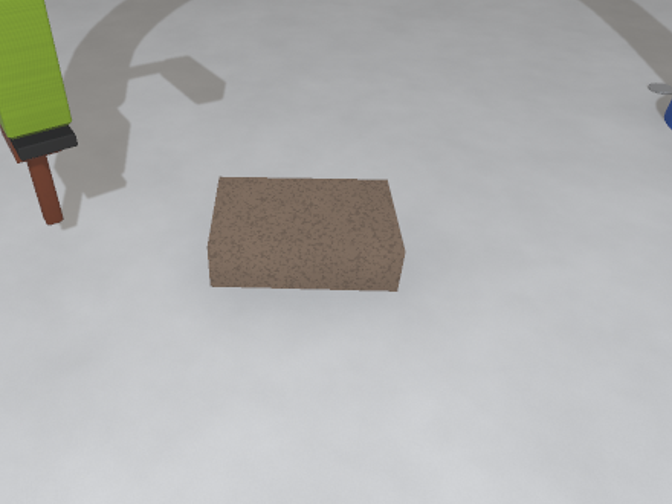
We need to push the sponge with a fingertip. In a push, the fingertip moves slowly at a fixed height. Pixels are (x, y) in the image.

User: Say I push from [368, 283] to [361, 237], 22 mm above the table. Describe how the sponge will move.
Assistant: It slides, and turns counterclockwise by about 15° (seen from above).

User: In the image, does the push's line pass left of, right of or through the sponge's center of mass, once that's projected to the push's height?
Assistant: Right of it

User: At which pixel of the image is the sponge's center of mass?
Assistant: [303, 230]

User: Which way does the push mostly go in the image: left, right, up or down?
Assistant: up
